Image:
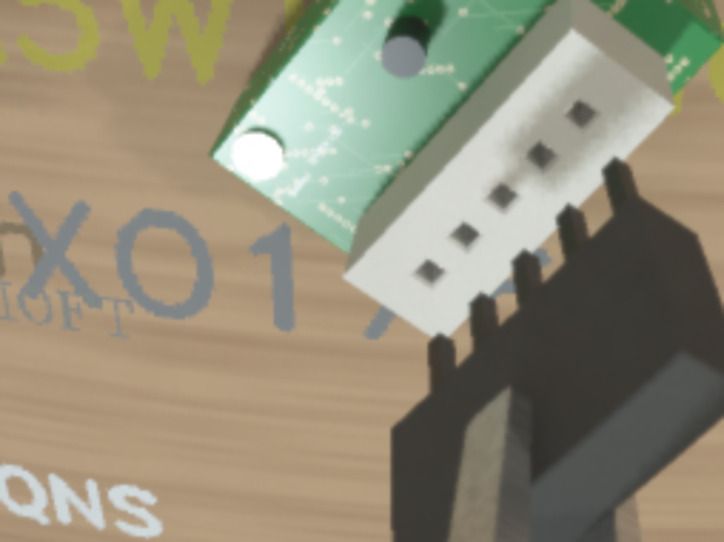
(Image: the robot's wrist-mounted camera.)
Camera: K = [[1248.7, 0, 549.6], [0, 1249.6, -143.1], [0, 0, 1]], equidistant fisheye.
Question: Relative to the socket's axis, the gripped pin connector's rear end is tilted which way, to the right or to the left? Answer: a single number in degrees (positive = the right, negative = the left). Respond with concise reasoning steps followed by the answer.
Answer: Leading end at (525, 259)
30 mm back along its center line: (553, 437)
If it were straight, that would be at (519, 424)
The difference has a component of 34.4 px to the right
At about 10.32 px/mm, that's 34.4 / 10.32 = 3.3 mm
Its rear end leans asin(3.3 / 30) = 6° that way, so its leading end points to the left
Answer: 6

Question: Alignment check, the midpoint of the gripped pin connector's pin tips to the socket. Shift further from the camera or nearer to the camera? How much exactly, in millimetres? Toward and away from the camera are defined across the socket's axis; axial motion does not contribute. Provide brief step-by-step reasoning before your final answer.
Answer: Leading end at (525, 259), socket at (502, 197)
Gap along the axis ≈ 20.0 mm
Pushed straight in, it lands at (527, 176)
Its miss has a component of 22.7 px nearer to the camera
Scale that way ≈ 6.5 px/mm
Offset = 22.7 / 6.5 = 3.5 mm
Answer: 3.5 mm further

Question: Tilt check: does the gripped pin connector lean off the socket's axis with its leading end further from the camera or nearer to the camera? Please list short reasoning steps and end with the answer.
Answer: Leading end at (525, 259)
30 mm back along its center line: (553, 437)
If it were straight, that would be at (519, 424)
The difference has a component of 12.5 px further from the camera
At about 7.51 px/mm, that's 12.5 / 7.51 = 1.7 mm
Its rear end leans asin(1.7 / 30) = 3° that way, so its leading end points nearer to the camera
Answer: nearer

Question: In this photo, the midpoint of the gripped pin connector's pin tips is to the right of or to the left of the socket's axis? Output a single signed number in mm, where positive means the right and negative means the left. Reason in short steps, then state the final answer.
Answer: Leading end at (525, 259), socket at (502, 197)
Gap along the axis ≈ 20.0 mm
Pushed straight in, it lands at (527, 176)
Its miss has a component of 24.4 px to the right
Scale that way ≈ 7.59 px/mm
Offset = 24.4 / 7.59 = 3.2 mm
Answer: 3.2

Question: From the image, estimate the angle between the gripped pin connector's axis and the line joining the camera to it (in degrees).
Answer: 37

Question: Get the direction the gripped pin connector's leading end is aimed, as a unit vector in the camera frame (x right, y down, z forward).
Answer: [-0.11, -0.31, 0.94]
